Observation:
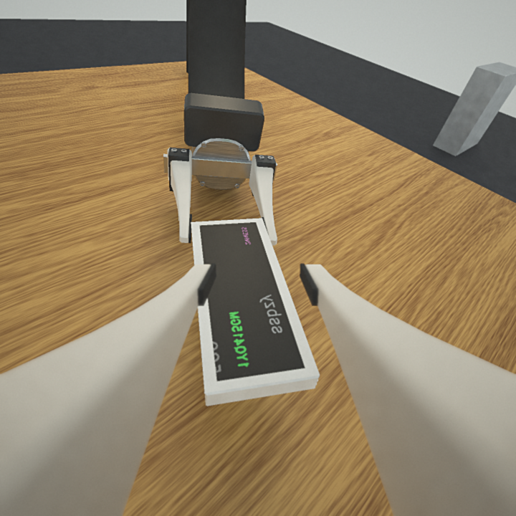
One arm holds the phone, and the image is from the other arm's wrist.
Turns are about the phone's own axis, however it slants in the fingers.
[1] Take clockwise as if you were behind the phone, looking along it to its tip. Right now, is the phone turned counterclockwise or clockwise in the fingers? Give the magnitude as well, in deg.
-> clockwise, 4°
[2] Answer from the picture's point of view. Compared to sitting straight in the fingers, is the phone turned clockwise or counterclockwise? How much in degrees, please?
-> counterclockwise, 4°
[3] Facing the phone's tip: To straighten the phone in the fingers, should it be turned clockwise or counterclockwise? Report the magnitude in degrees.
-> clockwise, 4°
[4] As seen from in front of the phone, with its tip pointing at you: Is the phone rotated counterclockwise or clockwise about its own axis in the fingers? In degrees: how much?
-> counterclockwise, 4°
